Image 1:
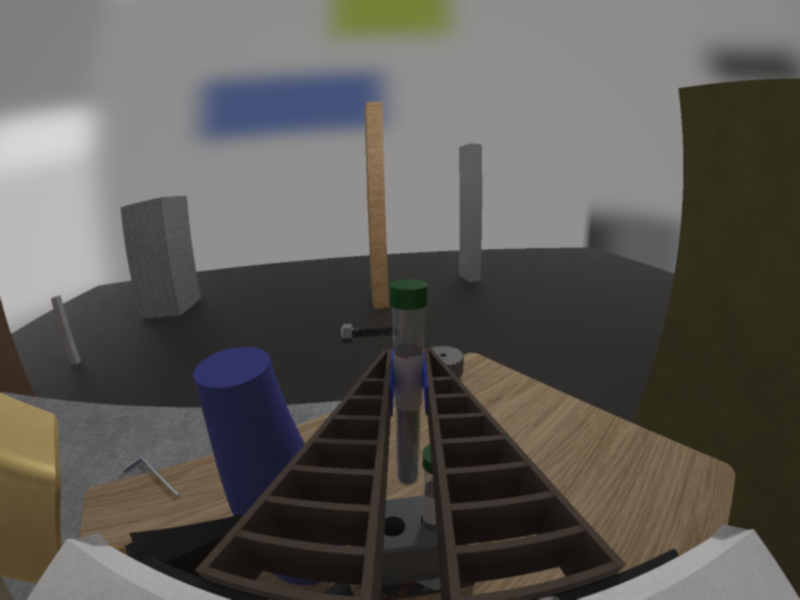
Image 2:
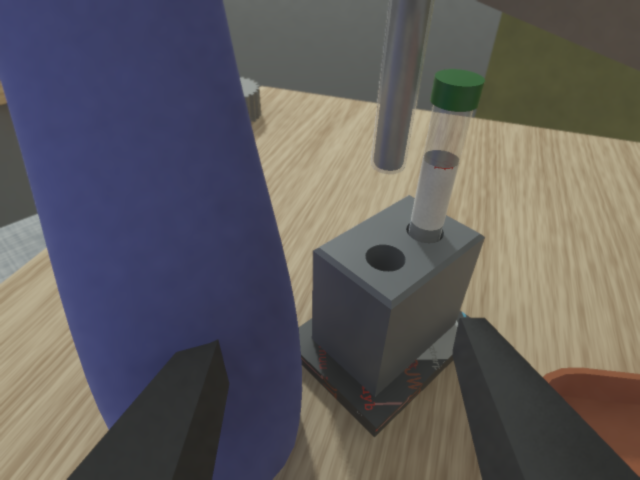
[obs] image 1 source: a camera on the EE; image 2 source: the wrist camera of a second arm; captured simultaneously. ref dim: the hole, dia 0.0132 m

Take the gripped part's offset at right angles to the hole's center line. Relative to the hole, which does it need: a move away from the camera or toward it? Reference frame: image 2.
toward
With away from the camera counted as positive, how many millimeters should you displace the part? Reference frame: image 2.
-14.8 mm
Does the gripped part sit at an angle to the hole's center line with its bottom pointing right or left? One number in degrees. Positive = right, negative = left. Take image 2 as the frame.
0
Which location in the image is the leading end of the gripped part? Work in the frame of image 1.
(407, 478)
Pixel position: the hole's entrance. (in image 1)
(392, 526)
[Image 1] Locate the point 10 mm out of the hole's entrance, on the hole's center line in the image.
(391, 516)
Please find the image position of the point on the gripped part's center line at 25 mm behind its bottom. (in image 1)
(408, 443)
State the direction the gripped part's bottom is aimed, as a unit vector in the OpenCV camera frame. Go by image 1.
[0.01, 0.95, 0.31]
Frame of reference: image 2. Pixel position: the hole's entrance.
(385, 257)
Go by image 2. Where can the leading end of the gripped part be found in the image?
(387, 166)
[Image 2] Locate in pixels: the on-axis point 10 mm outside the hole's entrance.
(389, 234)
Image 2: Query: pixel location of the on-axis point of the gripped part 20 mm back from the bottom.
(396, 104)
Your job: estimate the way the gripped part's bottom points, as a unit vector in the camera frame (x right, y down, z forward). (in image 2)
[-0.03, 0.78, 0.63]
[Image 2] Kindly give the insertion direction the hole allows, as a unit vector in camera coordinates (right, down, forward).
[-0.02, 0.77, 0.64]
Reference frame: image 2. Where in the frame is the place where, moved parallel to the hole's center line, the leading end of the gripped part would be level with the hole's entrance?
(379, 228)
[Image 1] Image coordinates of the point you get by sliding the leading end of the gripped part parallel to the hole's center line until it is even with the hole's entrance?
(408, 506)
